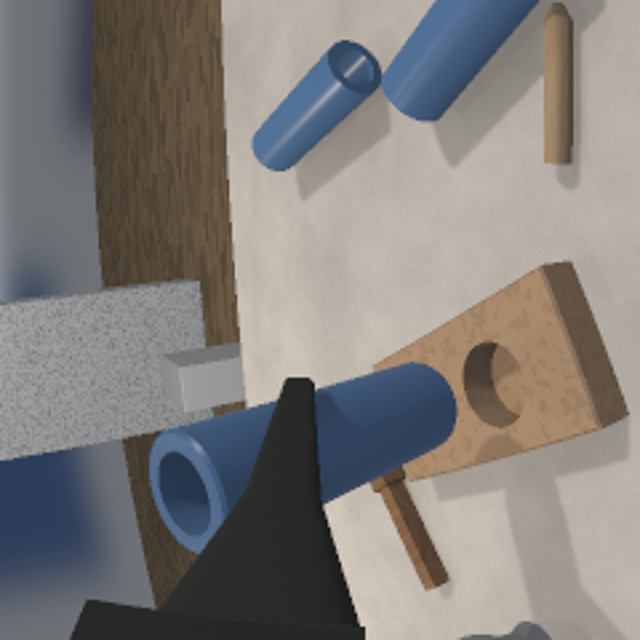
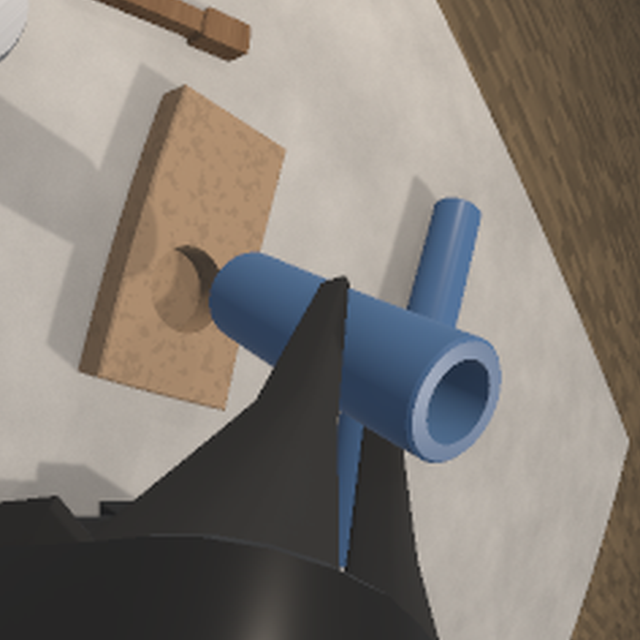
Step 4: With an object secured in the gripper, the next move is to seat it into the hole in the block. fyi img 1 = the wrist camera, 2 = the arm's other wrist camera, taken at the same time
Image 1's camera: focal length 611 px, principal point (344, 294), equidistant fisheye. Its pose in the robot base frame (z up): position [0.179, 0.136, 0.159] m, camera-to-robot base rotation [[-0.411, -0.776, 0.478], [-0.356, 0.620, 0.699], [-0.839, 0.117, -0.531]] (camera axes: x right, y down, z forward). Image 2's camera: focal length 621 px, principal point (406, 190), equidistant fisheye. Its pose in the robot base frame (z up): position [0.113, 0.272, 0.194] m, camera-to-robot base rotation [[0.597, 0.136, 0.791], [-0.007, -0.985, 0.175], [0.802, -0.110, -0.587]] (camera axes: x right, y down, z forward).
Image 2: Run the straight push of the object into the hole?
No. Tilt the object's rear end 14° toward the top of the picture and 10° to the far side, pivoting on its tip. Move the object 2.0 mm toward the top of the picture. Then push it straight in.

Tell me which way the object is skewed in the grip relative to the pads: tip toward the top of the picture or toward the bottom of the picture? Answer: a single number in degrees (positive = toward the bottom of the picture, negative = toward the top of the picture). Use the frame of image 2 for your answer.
-7
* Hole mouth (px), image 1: (492, 385)
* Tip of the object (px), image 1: (417, 406)
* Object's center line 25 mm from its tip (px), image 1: (365, 427)
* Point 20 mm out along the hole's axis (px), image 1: (448, 398)
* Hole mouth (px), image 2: (188, 289)
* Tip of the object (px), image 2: (250, 297)
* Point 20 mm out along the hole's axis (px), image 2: (223, 290)
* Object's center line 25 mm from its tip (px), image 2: (295, 321)
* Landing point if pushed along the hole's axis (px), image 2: (187, 295)
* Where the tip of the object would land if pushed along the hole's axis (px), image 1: (496, 383)
